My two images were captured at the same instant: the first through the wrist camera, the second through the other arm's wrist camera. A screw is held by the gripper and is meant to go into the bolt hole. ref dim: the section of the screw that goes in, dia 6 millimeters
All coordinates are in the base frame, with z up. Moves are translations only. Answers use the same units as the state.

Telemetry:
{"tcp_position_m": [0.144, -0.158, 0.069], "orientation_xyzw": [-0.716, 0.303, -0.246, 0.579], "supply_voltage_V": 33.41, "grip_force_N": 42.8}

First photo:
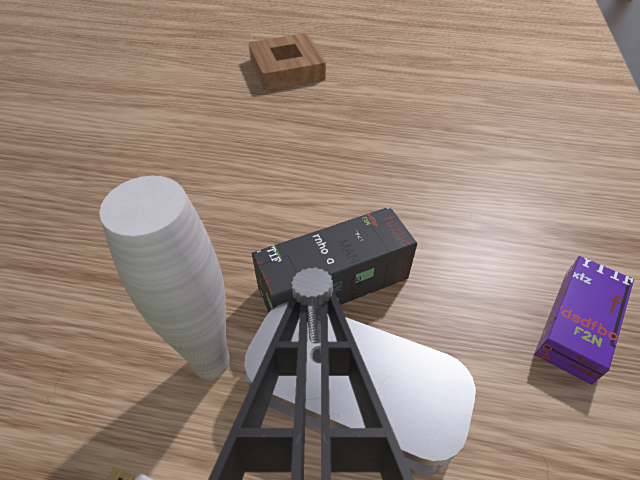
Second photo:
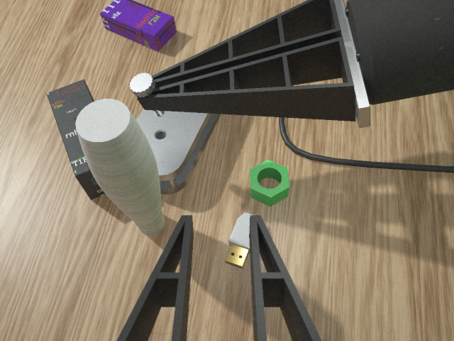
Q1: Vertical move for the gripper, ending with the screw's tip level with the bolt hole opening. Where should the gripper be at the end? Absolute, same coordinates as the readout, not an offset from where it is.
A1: [0.144, -0.158, 0.045]
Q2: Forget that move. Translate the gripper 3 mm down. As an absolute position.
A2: [0.144, -0.158, 0.066]
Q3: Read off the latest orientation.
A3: [-0.716, 0.303, -0.246, 0.579]
